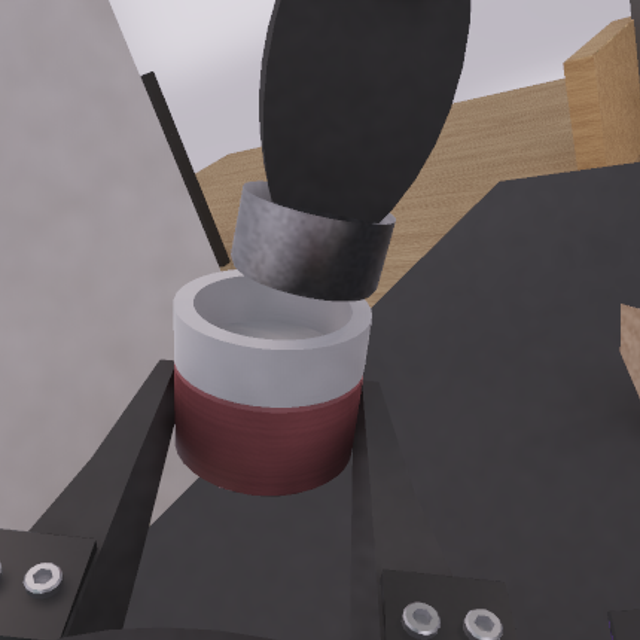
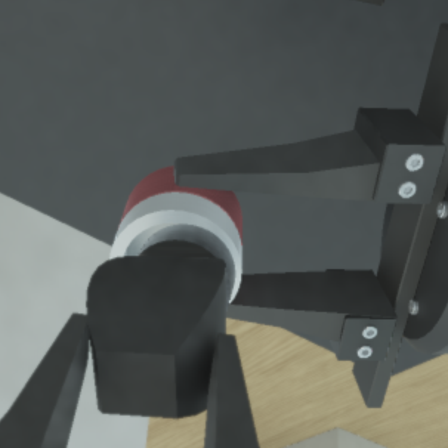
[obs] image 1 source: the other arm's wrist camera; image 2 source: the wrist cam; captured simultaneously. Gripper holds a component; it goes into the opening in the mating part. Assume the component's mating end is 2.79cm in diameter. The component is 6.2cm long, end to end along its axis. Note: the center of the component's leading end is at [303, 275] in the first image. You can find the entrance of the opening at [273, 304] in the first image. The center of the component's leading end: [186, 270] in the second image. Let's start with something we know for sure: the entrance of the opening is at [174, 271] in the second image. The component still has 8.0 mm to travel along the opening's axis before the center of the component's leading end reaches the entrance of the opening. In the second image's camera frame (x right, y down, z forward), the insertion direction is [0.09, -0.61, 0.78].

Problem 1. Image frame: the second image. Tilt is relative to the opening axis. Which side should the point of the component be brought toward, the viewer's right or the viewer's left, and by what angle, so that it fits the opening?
The viewer's left, 6°

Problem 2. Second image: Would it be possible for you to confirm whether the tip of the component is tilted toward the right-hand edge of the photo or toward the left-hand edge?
It is tilted toward the right-hand edge.

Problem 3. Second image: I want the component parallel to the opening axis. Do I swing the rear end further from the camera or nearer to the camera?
further

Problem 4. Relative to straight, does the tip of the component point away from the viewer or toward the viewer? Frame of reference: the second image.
away

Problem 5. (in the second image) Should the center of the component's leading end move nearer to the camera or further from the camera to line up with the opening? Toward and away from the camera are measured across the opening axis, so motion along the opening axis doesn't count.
further

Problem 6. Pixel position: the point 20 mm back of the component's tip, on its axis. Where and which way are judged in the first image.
[328, 166]

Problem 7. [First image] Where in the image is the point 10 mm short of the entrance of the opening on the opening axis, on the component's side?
[276, 255]

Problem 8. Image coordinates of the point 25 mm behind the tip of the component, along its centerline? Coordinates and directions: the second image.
[170, 308]

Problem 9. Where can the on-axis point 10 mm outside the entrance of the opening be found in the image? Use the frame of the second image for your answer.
[171, 289]

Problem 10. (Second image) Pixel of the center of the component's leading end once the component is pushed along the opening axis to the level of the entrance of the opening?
[188, 256]

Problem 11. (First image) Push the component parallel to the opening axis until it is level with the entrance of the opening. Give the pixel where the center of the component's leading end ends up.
[299, 314]

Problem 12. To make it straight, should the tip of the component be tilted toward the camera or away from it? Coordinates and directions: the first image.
The tip should be tilted 6° away from the camera.

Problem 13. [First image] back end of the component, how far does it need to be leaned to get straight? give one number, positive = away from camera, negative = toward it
-6°
